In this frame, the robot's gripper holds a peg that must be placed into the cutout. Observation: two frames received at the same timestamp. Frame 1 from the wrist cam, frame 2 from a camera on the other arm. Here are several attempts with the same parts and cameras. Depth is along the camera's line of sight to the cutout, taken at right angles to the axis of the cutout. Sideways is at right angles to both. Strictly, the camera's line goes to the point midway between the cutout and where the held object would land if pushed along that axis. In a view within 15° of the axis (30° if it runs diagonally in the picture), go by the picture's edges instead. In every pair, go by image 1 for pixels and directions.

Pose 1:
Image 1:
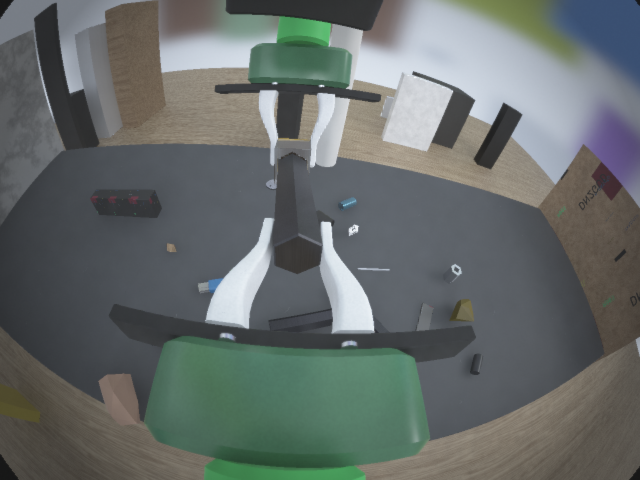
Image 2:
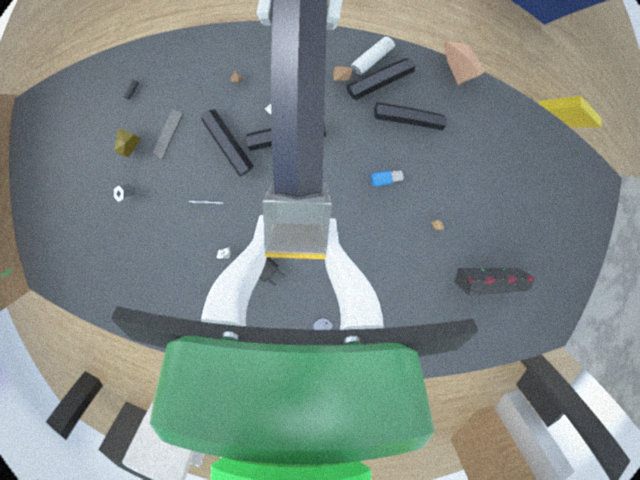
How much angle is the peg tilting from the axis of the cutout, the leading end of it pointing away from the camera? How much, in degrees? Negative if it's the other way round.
+1
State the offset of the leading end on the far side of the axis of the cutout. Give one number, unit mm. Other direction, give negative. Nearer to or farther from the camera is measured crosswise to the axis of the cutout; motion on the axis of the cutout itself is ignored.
-0.1
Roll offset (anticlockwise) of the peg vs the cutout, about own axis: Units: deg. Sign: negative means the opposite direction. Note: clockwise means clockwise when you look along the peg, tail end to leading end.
+1
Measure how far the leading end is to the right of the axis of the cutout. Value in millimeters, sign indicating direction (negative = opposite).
0.0

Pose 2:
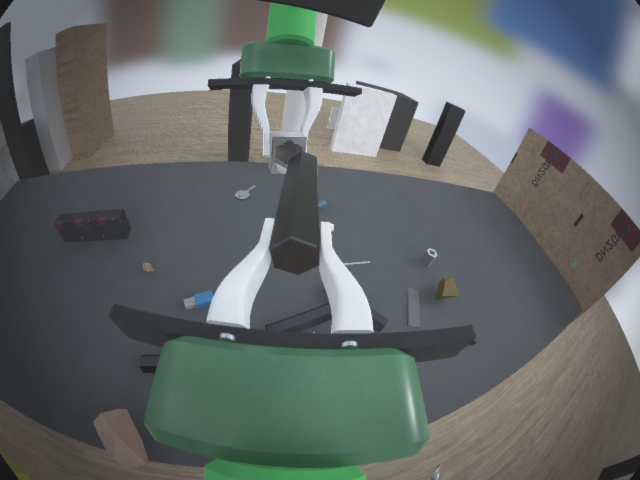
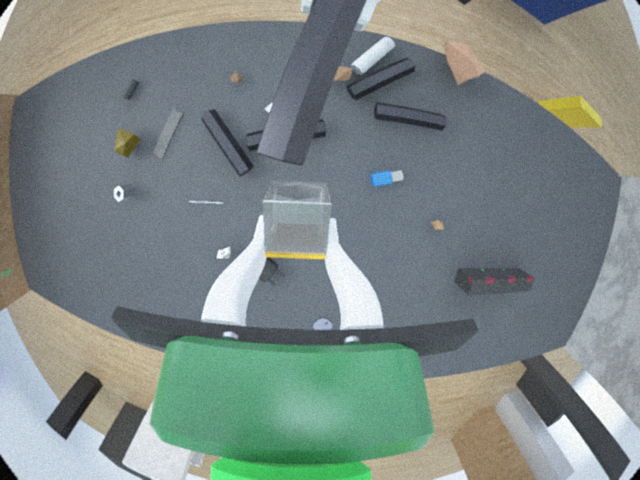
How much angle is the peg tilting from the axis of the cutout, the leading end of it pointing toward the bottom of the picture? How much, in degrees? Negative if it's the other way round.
-5
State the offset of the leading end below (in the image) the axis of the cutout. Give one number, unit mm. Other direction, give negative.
+4.2
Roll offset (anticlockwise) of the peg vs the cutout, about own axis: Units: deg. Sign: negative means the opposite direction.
+11
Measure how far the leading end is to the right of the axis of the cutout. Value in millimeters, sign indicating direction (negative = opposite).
+8.5

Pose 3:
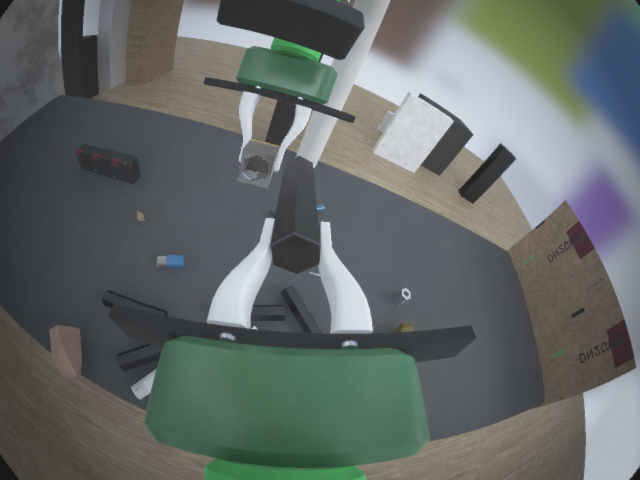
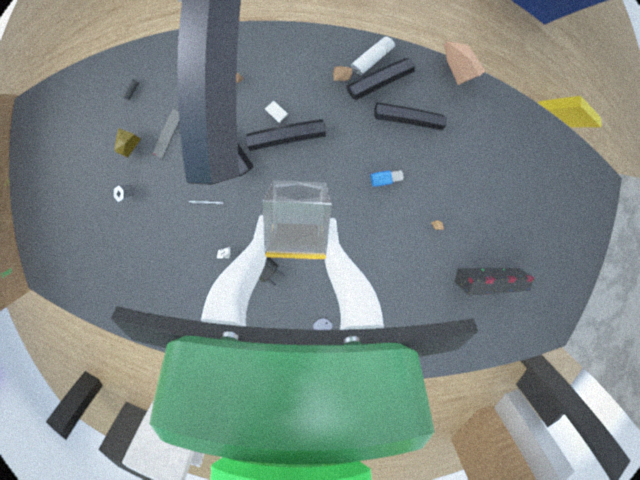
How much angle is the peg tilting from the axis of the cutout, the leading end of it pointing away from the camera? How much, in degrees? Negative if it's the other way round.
+4
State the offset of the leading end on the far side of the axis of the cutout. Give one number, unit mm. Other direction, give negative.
-15.0
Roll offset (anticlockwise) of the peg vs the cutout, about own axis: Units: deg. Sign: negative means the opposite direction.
+18
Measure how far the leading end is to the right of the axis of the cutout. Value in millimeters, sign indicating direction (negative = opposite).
+31.6

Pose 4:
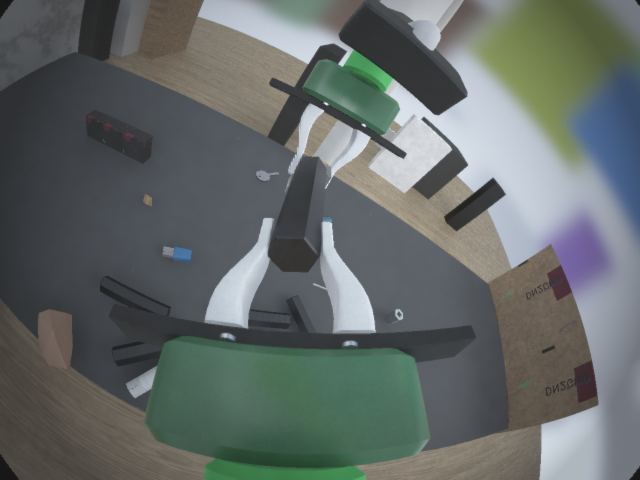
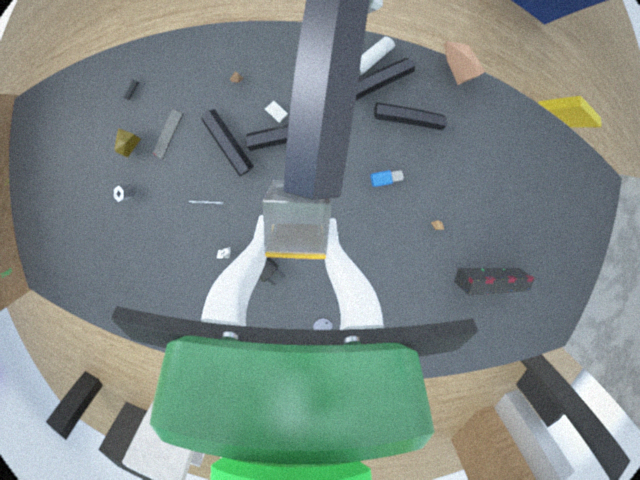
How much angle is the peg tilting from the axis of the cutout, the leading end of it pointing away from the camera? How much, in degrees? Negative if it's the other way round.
+1
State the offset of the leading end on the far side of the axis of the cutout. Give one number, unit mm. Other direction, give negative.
-16.4
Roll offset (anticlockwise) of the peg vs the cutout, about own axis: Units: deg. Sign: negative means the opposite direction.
0
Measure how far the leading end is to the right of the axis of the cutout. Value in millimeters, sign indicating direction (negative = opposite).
+1.1

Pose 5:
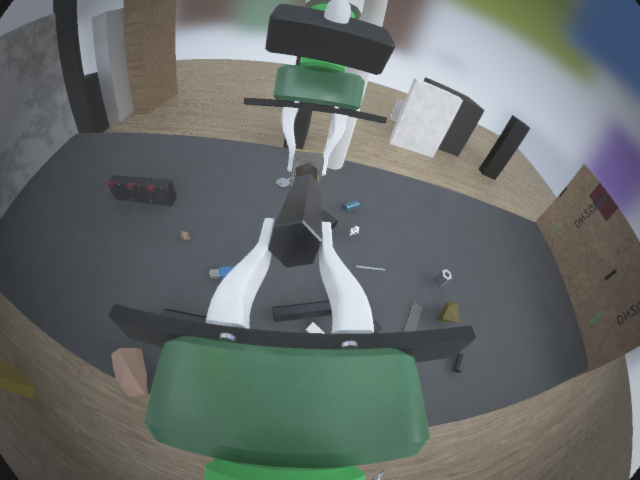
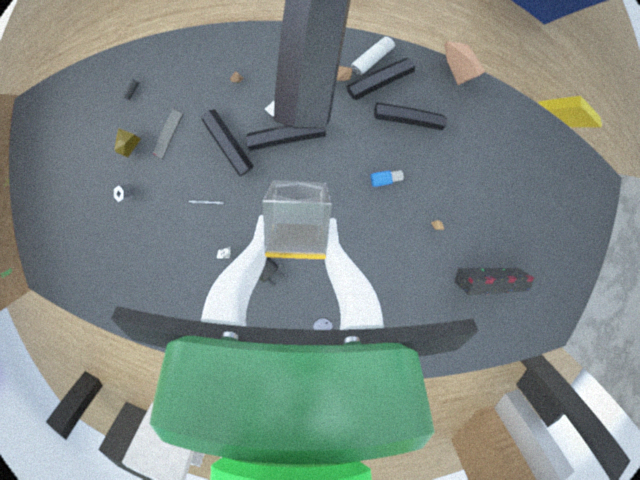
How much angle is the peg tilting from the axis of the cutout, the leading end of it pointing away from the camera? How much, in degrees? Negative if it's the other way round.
+15
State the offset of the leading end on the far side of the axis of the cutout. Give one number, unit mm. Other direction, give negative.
-4.4
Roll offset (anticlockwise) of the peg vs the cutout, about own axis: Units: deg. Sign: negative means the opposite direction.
-11
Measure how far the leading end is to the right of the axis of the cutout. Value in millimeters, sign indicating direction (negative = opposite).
+0.1
